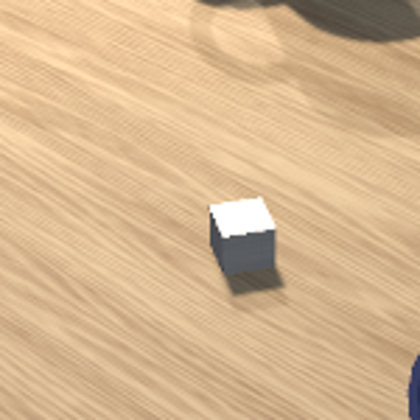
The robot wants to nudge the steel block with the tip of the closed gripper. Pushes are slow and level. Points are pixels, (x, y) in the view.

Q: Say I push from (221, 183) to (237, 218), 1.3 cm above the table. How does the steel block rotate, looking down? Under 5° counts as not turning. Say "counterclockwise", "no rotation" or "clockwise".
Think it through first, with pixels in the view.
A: In the view, it goes mostly down.
The center of mass is at (242, 236). Projected to the push's height, it's at (242, 227).
The push's line passes through the center of mass.
Pushing down, through the center of mass, slides it with almost no turn.
Answer: no rotation
